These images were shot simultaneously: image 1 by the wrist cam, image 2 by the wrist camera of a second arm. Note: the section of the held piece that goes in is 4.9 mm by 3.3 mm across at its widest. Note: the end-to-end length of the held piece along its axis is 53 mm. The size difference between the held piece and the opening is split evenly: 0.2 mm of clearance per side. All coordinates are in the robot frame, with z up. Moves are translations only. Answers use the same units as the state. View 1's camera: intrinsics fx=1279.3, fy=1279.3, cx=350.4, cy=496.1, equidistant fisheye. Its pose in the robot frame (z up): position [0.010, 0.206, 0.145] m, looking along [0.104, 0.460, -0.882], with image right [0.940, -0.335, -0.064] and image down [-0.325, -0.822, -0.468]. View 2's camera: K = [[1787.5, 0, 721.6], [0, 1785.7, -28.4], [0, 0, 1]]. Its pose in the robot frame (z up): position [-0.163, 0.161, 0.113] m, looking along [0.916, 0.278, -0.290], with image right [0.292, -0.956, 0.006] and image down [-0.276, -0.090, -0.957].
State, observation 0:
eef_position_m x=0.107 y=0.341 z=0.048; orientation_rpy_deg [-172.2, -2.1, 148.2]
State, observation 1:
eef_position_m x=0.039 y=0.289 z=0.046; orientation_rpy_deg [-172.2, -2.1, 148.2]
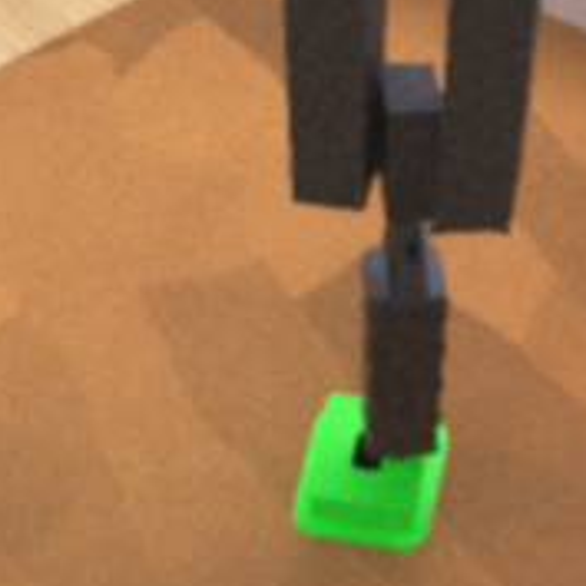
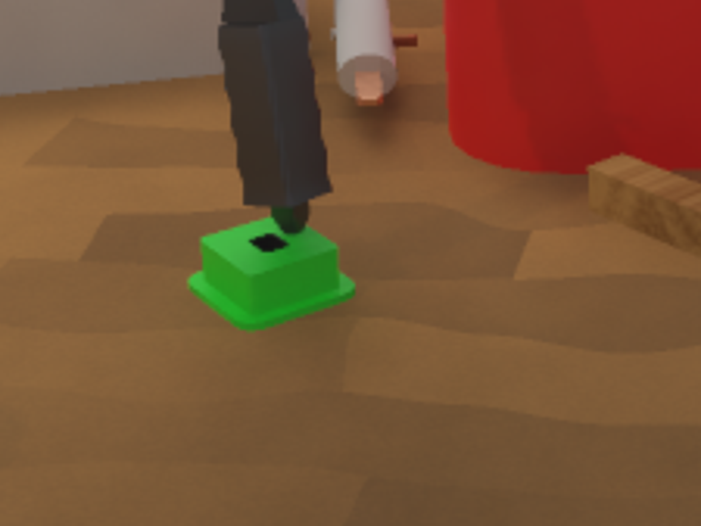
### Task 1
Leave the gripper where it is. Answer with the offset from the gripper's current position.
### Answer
x=0.000 y=0.000 z=0.000
